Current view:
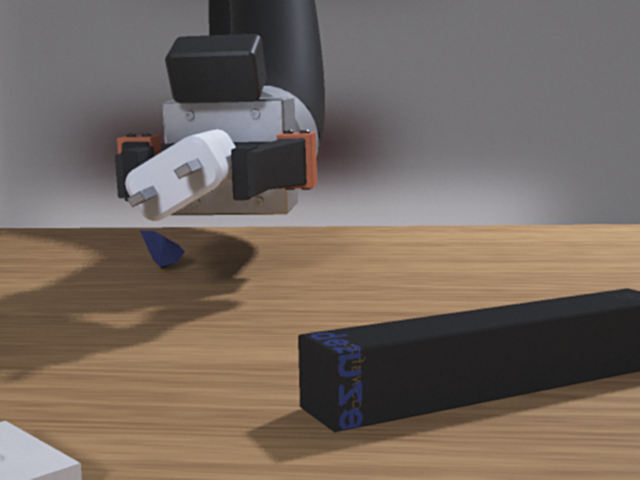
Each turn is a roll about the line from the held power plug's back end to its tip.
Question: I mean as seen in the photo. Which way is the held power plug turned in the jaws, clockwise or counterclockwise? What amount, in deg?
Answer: counterclockwise, 29°

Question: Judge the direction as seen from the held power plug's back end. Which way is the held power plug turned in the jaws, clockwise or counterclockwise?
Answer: clockwise
